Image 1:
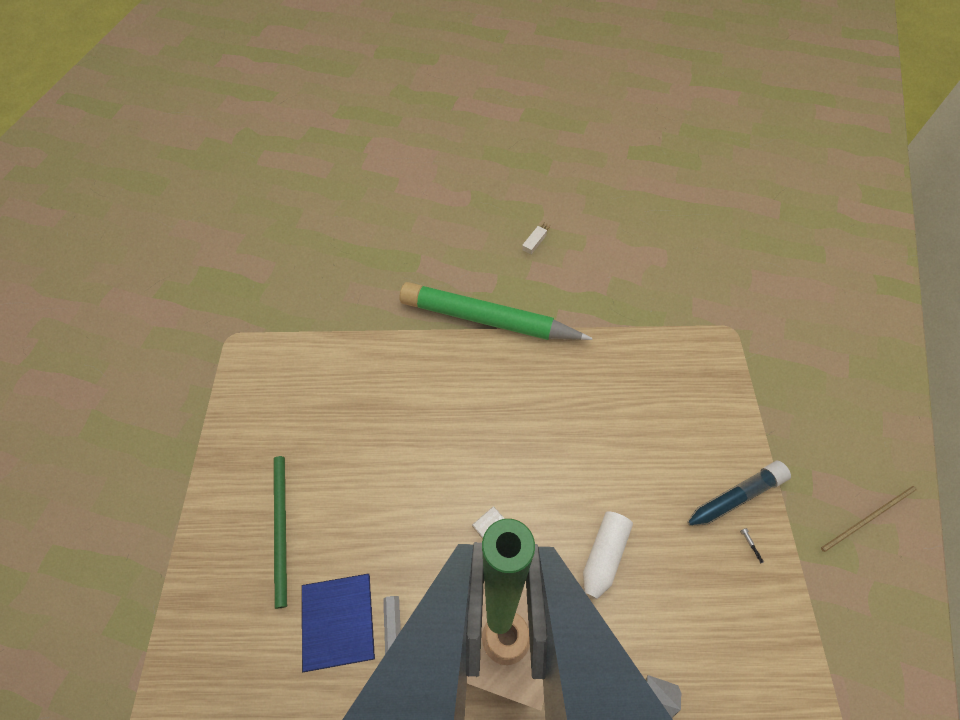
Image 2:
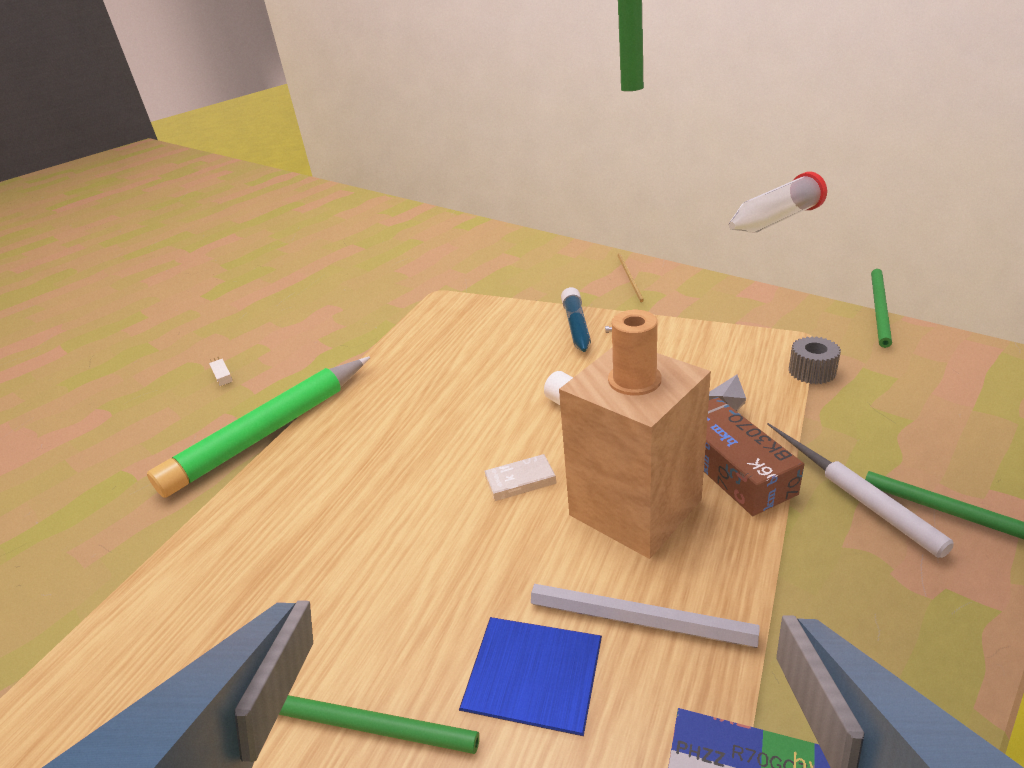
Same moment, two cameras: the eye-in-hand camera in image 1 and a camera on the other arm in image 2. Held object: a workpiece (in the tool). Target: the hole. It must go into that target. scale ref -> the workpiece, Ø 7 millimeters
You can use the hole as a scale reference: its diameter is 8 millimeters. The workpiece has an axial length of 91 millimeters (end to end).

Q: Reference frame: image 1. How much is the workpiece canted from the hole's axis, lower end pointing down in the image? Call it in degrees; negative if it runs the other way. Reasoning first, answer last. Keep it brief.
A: Lower end at [499, 619]
50 mm back along its center line: [503, 591]
If it were straight, that would be at [503, 598]
The difference has a component of 6.8 px up in the image
At about 5.62 px/mm, that's 6.8 / 5.62 = 1.2 mm
Its rear end leans asin(1.2 / 50) = 1° that way, so its lower end points down in the image
Final answer: +1
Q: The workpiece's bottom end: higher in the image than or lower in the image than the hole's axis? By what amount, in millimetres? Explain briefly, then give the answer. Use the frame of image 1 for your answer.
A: Lower end at [499, 619], hole at [507, 634]
Gap along the axis ≈ 84.7 mm
Pushed straight in, it lands at [497, 636]
Its miss has a component of 2.5 px down in the image
Scale that way ≈ 2.77 px/mm
Offset = 2.5 / 2.77 = 0.9 mm
Final answer: lower, 0.9 mm
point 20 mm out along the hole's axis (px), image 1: [509, 631]
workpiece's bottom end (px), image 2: [632, 88]
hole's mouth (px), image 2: [634, 320]
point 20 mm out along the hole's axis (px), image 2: [634, 272]
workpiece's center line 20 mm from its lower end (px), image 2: [630, 16]
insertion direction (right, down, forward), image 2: [0.11, 0.81, 0.57]
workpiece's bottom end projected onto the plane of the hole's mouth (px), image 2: [633, 326]
